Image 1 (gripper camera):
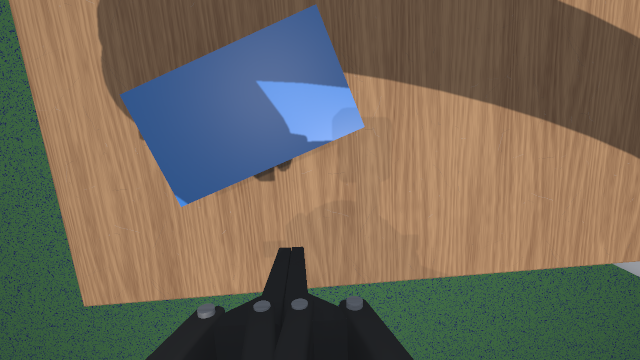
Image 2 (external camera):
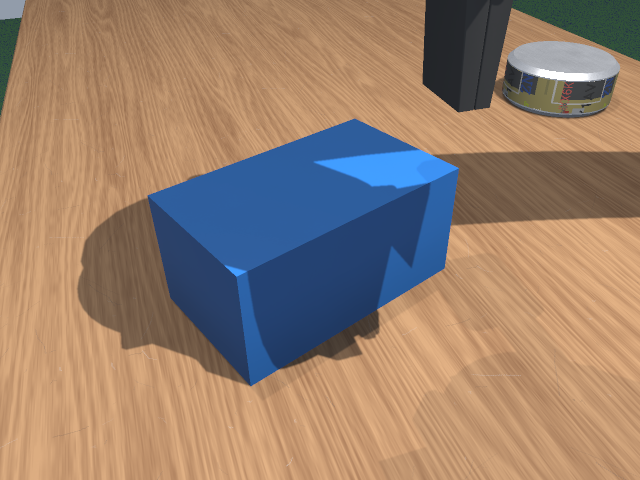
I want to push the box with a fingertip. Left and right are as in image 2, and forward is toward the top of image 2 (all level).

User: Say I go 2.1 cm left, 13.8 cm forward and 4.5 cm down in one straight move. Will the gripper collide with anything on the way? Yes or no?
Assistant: No
